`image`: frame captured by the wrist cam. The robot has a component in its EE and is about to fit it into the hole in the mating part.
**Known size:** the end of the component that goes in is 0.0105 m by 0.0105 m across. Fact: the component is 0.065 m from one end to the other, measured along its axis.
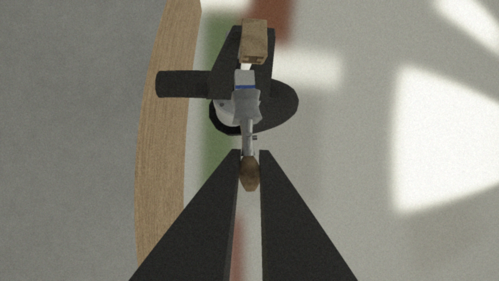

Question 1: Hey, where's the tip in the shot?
(243, 73)

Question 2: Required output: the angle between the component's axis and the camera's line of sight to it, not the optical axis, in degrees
68

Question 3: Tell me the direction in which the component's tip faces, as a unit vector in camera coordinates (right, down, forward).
[-0.06, -1.00, 0.06]

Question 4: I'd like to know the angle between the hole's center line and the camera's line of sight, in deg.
68

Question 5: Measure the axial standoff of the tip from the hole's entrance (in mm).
8.7

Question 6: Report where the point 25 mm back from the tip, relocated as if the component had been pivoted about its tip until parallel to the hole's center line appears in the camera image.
(242, 116)

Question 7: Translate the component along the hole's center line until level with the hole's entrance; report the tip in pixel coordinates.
(243, 59)

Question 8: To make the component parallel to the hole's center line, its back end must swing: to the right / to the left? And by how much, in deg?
4° left

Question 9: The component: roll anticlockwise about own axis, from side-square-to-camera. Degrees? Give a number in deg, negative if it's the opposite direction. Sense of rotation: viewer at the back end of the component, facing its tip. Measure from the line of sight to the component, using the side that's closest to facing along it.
-6

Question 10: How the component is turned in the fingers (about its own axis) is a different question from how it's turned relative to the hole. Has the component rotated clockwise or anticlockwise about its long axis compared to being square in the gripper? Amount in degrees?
7° clockwise

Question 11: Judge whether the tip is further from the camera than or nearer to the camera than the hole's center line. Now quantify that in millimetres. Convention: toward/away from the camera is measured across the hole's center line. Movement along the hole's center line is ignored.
0.2 mm nearer

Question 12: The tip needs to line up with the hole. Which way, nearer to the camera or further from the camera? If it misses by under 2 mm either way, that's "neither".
neither

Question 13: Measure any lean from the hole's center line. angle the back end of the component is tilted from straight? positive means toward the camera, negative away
+4°

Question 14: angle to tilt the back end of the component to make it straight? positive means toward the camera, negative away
-4°

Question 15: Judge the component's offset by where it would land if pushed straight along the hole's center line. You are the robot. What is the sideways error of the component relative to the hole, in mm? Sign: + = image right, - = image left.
-5.1 mm

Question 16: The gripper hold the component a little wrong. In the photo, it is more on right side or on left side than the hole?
Left side

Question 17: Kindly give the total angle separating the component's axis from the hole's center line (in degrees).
5
